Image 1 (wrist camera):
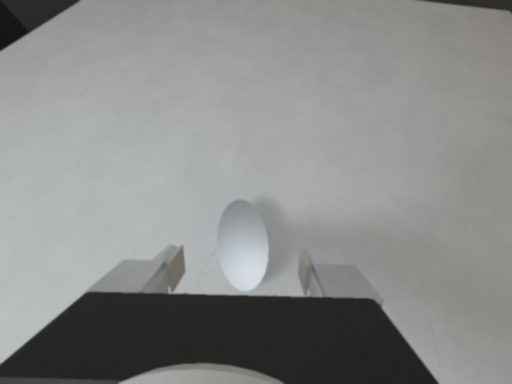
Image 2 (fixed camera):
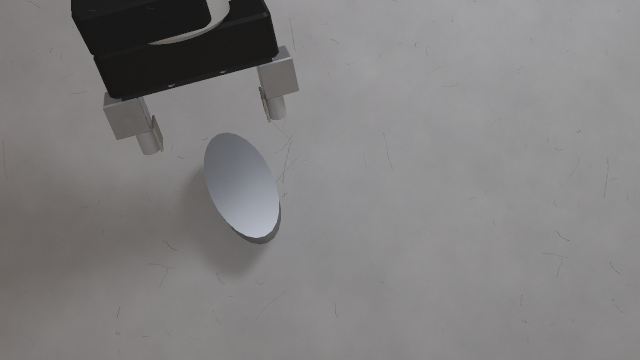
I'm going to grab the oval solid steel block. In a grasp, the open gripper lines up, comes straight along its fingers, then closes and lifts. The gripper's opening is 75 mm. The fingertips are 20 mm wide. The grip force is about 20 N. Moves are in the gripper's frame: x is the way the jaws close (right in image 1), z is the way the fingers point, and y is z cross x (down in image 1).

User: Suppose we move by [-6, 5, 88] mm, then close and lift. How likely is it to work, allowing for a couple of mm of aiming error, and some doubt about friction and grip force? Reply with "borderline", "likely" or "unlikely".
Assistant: borderline

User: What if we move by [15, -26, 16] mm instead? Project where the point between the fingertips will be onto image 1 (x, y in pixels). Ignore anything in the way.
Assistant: [264, 214]

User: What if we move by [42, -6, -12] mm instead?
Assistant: [310, 264]
